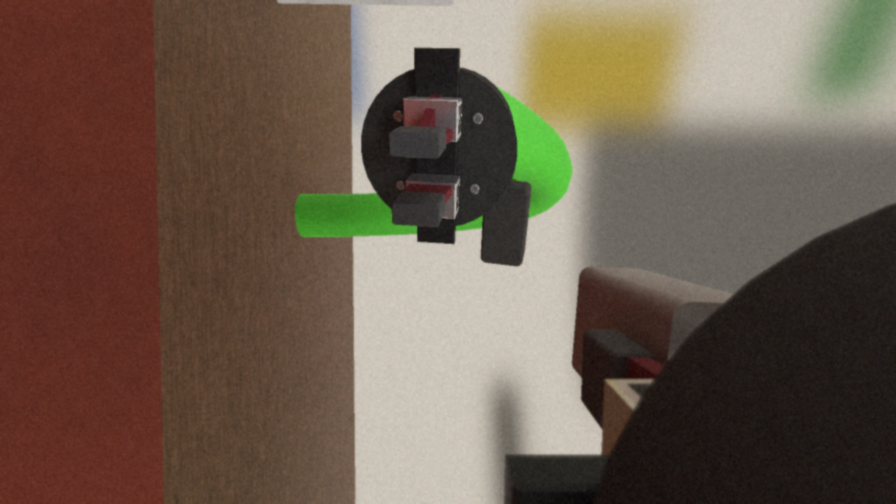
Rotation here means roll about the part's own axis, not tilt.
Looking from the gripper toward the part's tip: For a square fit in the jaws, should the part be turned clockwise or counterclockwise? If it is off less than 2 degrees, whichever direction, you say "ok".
Counterclockwise
